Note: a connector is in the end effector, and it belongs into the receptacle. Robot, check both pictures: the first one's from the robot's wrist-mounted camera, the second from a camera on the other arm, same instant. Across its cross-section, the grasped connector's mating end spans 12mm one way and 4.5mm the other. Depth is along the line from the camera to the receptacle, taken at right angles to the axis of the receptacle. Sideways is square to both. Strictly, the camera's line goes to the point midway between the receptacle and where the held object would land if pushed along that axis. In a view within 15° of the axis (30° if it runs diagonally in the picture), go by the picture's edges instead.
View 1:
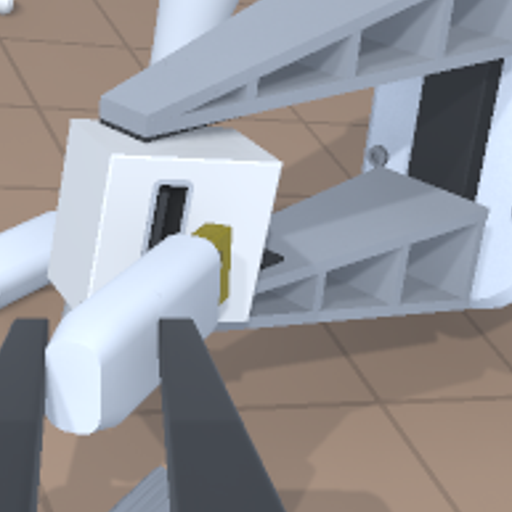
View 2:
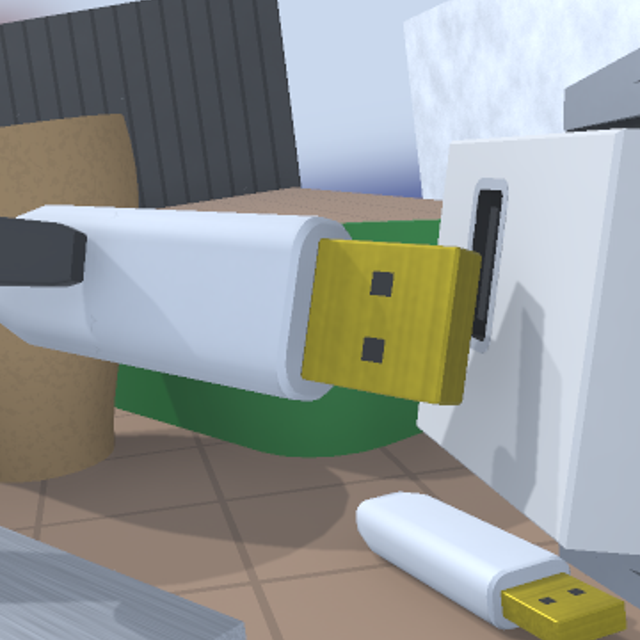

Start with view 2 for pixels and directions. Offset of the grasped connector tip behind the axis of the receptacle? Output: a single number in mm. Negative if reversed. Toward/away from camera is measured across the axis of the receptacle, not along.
-7.3
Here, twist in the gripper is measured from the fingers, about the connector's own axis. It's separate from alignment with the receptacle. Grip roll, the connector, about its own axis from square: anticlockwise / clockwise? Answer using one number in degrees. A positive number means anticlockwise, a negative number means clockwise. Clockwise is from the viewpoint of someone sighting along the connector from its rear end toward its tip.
-1
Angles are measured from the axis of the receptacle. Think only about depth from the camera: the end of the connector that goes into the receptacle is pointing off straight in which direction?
Toward the camera
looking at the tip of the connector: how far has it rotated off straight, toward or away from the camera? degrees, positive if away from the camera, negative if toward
-45°
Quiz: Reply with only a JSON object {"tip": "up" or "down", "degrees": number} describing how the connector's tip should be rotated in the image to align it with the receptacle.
{"tip": "up", "degrees": 2}
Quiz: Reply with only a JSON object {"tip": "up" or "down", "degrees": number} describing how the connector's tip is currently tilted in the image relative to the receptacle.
{"tip": "down", "degrees": 2}
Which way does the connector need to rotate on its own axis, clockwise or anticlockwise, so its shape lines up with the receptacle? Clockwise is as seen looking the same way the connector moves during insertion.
Clockwise
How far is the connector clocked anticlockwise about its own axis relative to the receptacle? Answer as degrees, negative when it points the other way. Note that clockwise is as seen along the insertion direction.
9
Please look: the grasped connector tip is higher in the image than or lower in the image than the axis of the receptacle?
Lower
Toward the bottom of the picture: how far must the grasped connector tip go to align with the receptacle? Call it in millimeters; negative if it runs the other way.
-5.2
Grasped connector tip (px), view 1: [217, 260]
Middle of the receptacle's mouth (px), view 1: [166, 223]
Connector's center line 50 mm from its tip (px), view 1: [79, 381]
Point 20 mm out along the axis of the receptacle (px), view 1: [220, 273]
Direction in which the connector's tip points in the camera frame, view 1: [0.42, -0.35, 0.84]
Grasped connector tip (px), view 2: [461, 327]
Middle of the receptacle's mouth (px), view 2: [482, 264]
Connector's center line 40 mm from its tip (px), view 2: [91, 281]
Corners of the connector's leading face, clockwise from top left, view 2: [459, 246], [483, 253], [463, 406], [437, 405]
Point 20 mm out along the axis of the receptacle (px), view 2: [242, 247]
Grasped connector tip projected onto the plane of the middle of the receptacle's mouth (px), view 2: [516, 331]
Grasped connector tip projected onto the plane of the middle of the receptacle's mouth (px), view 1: [206, 250]
